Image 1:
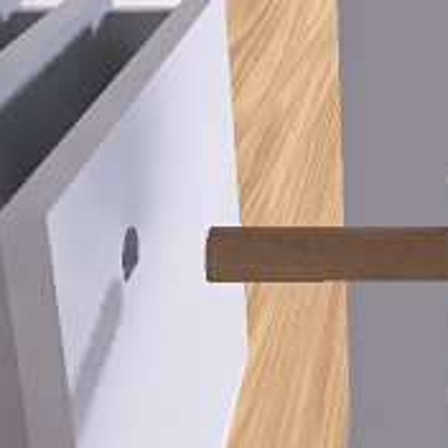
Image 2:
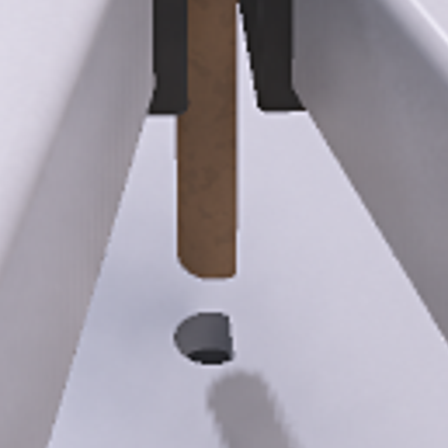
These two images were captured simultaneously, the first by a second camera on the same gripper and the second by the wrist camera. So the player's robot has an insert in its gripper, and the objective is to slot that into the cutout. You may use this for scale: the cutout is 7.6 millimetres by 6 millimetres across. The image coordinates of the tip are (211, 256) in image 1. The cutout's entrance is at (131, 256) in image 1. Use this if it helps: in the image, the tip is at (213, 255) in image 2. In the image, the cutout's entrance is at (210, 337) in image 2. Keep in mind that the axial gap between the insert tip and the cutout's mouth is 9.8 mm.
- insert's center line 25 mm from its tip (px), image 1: (408, 255)
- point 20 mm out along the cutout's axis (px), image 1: (290, 255)
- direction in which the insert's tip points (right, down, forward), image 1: [-1.00, 0.00, -0.03]
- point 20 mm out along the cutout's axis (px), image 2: (209, 176)
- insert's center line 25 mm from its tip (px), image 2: (212, 44)
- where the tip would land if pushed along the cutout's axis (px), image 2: (213, 332)
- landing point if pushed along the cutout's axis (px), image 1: (132, 256)
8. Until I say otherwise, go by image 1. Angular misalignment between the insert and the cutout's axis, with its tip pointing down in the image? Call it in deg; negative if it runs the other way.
0.0
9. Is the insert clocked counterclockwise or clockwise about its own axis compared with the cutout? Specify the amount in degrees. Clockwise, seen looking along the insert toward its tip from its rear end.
0.0 degrees
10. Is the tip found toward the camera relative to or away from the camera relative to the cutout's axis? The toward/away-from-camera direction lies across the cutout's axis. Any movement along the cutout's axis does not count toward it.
away
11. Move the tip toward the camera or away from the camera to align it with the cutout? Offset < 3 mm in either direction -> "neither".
neither
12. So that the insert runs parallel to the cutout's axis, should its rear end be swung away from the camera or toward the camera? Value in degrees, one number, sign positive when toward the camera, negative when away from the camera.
0.0
